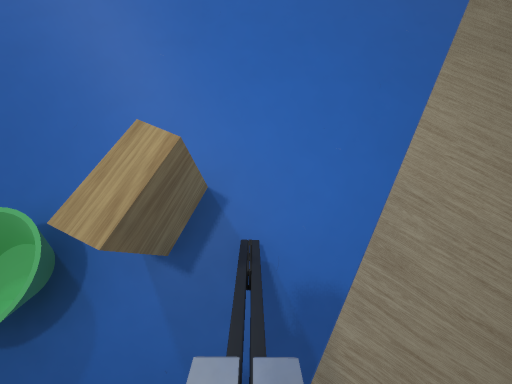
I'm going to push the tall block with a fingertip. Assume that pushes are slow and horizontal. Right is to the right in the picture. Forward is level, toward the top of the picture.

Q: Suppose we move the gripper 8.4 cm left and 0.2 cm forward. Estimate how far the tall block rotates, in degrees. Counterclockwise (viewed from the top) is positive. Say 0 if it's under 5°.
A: -31

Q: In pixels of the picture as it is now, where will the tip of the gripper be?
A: [147, 244]

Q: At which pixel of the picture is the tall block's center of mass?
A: [154, 198]
